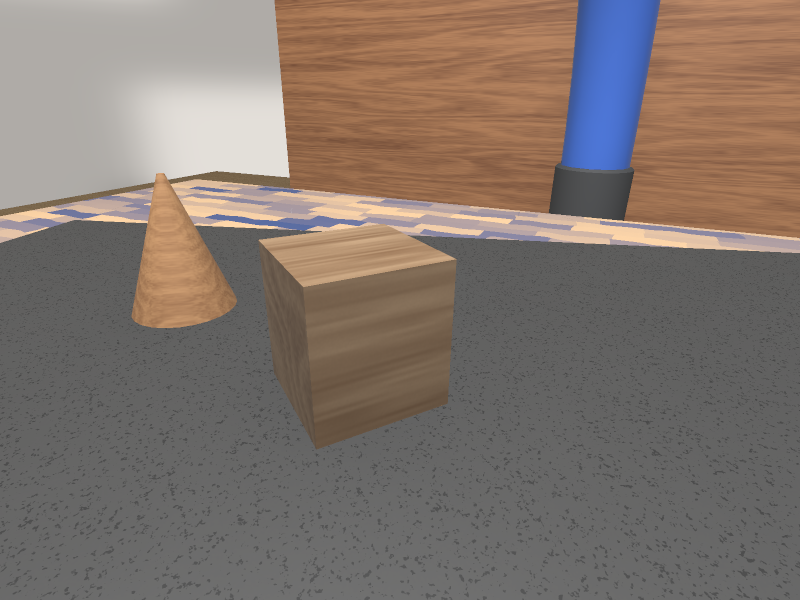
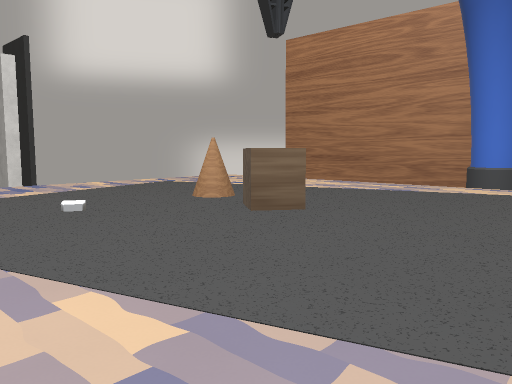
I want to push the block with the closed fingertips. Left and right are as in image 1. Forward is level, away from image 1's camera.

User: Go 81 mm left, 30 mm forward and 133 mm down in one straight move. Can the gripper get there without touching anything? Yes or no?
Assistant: No
